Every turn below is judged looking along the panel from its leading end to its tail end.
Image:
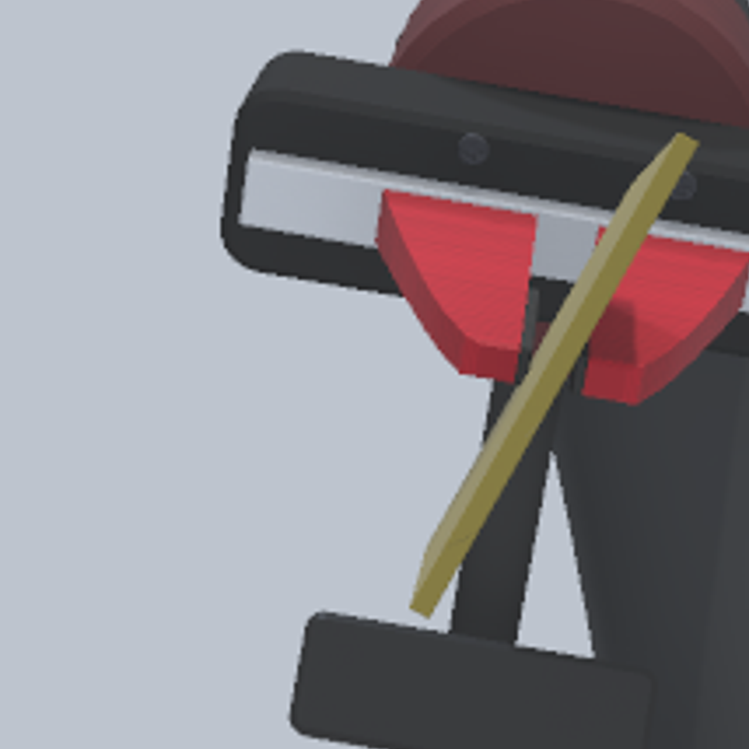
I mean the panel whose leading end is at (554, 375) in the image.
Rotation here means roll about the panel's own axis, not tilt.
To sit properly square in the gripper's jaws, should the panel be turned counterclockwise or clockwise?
Counterclockwise
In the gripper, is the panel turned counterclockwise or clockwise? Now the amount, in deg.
Clockwise, 20 deg
